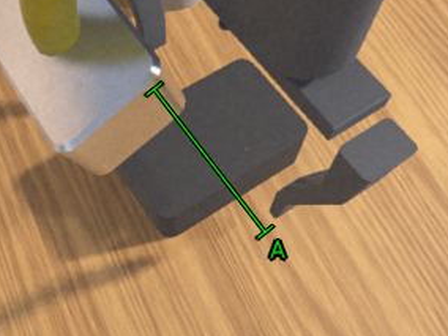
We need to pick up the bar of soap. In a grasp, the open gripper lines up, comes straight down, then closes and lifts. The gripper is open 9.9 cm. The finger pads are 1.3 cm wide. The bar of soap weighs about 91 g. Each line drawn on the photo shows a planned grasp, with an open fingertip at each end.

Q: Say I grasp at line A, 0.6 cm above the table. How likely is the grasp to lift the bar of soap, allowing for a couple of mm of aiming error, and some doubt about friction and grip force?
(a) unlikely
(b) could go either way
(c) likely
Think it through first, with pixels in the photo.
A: Open fingertips: (154, 89) and (265, 232)
Way in: clear.
The fingers overlap it by 1.9 cm from their tips.
Width at the pads: 5.3 cm
Once gripped, the pads press on it head-on.
Weight: about 91 g
Center of mass: (207, 146), 0.1 cm horizontally from the middle of where it's gripped
The pads can hold that.
Answer: c
